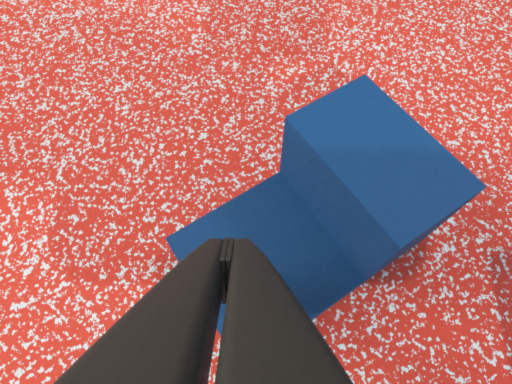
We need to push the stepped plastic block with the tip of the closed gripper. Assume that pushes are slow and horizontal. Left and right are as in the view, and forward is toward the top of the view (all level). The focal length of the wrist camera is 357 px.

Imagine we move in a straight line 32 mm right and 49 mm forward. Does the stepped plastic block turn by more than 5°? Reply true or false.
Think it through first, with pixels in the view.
The push goes from (229, 258) to (311, 141).
In the view, it goes mostly up.
The center of mass is at (331, 208). Projected to the push's height, it's at (338, 193).
The push's line passes left of the center of mass.
Pushing up, left of the center of mass, turns it clockwise.
Answer: true
